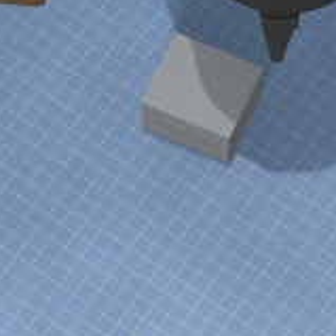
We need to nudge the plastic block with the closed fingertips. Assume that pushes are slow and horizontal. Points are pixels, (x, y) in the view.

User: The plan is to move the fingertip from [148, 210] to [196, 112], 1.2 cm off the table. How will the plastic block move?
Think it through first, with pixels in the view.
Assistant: In the view, it goes mostly up.
The center of mass is at [202, 98].
The push's line passes through the center of mass.
Pushing up, through the center of mass, slides it with almost no turn.
Answer: It slides along with almost no turn.
